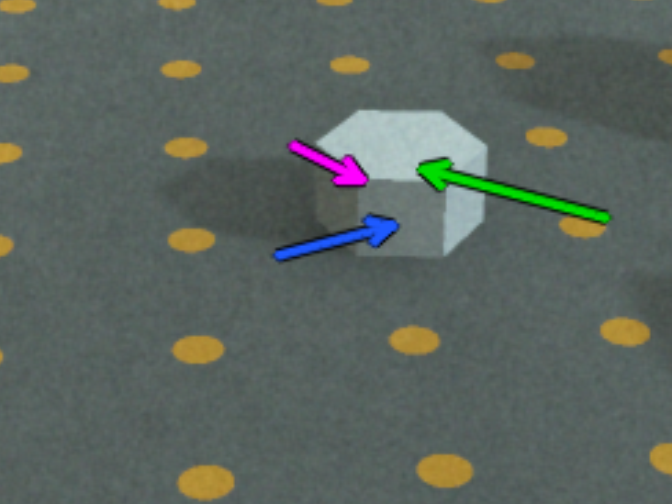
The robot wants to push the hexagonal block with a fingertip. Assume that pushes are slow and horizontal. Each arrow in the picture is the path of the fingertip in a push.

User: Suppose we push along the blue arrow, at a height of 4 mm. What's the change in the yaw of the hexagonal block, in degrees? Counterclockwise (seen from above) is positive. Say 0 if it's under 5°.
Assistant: 13
